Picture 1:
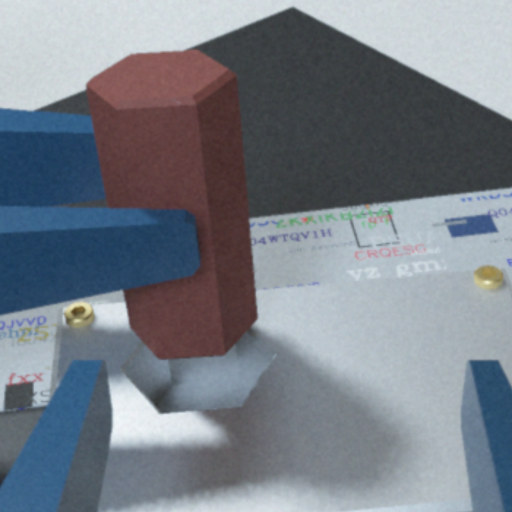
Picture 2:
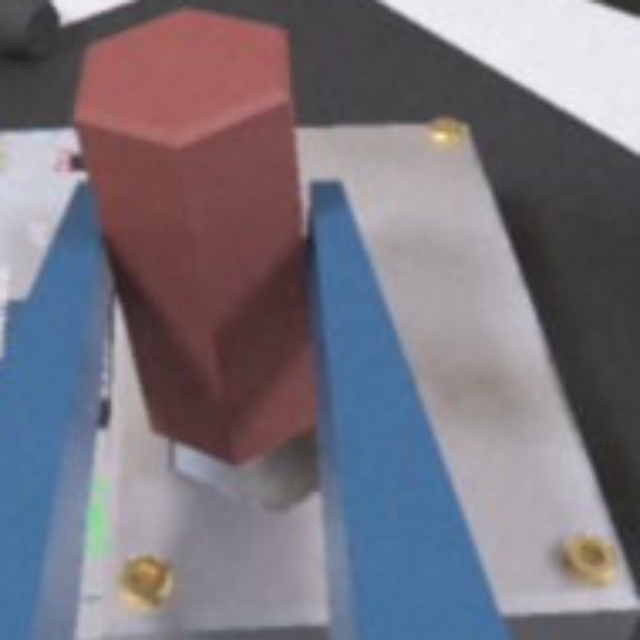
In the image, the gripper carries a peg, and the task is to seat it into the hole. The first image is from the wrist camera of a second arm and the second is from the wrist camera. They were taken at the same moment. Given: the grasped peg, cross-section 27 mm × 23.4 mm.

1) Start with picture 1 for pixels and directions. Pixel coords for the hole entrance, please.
(198, 360)

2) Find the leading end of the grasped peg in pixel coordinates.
(194, 327)

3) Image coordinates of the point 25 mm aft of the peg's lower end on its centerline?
(180, 223)

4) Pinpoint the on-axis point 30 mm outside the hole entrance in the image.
(182, 248)

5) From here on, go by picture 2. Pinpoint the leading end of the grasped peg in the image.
(237, 392)

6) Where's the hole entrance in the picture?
(267, 416)

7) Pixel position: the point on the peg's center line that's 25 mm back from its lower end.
(215, 265)

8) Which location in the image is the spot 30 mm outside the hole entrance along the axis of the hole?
(271, 265)

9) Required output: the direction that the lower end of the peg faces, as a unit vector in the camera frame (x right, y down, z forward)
[0.11, 0.77, 0.62]

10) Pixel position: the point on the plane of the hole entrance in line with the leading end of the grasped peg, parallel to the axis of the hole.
(237, 418)

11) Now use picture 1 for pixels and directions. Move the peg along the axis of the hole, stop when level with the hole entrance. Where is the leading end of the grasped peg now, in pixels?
(197, 346)

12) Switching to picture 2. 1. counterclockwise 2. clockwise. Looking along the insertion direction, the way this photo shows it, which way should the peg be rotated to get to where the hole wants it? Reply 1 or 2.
1

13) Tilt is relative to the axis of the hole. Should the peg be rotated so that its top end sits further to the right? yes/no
yes

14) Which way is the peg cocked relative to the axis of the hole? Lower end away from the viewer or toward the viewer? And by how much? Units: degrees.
away, 1 deg

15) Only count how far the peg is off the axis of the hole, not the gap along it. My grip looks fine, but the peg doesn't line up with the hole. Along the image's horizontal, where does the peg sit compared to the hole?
To the left of it.

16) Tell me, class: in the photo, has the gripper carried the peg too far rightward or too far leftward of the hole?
It has carried it too far leftward.

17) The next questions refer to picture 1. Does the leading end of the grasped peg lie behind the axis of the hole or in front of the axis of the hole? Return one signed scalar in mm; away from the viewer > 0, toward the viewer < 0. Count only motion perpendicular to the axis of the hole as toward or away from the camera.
4.4
